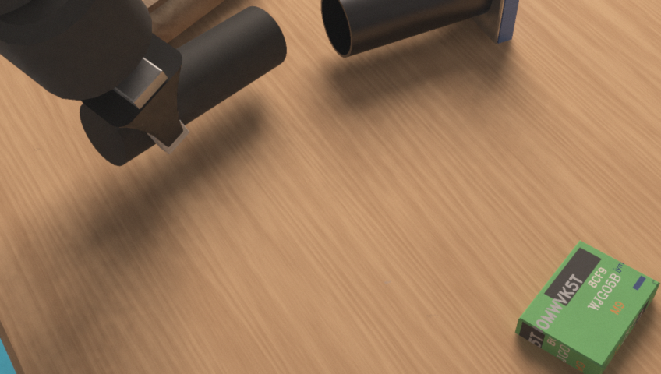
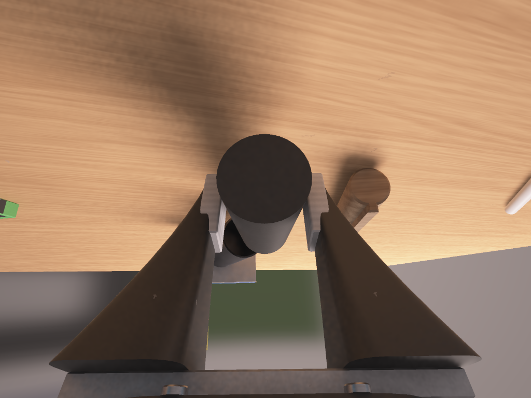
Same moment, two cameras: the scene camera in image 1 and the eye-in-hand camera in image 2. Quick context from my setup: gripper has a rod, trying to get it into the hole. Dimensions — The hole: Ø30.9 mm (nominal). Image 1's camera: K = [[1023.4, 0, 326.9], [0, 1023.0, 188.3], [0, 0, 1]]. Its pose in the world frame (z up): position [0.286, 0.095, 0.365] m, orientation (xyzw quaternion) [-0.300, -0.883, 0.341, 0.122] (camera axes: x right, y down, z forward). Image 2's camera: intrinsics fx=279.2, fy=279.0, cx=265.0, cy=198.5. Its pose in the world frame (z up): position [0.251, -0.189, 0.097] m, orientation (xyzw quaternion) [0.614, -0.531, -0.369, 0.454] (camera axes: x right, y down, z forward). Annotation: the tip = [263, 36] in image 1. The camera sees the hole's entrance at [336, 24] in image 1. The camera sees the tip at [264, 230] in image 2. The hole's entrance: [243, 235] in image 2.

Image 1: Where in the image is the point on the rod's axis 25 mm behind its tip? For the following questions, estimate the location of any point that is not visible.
[224, 60]
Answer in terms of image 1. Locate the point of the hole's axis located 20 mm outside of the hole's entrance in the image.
[298, 35]
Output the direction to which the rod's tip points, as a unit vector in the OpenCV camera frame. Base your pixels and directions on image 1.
[0.68, -0.51, 0.53]
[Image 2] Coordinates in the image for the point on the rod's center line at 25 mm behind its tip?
[264, 222]
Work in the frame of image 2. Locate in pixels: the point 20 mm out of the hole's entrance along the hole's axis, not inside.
[252, 230]
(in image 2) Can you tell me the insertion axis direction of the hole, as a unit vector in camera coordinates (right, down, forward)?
[-0.35, 0.31, 0.88]
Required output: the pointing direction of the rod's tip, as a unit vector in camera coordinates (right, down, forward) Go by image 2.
[0.00, 0.29, 0.96]
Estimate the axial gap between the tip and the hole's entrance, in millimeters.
37
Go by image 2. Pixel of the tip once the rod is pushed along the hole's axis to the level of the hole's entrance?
[247, 240]
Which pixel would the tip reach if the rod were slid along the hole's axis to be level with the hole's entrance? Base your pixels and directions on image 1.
[333, 15]
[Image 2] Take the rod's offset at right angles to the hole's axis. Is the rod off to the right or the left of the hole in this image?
The right
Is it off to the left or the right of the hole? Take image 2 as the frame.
right
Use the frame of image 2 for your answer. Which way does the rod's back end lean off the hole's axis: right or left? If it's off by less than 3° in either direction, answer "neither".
left
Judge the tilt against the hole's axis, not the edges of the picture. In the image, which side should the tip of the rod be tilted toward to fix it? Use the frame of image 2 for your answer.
Left
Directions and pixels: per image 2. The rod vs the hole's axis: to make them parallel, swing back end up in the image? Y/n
yes
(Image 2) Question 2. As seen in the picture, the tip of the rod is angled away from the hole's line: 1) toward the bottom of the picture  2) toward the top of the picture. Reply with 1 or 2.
2
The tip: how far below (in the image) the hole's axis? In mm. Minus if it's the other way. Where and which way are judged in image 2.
3
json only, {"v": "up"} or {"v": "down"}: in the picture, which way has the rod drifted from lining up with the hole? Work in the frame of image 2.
{"v": "down"}
